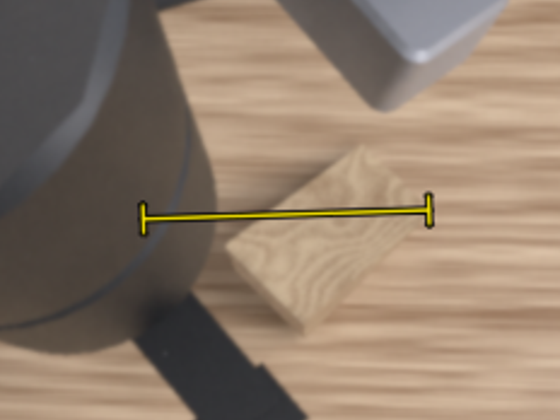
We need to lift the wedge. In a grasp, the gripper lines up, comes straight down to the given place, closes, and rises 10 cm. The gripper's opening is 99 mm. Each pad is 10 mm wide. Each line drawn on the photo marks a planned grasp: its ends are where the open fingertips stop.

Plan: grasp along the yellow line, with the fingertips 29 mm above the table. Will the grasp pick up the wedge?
No
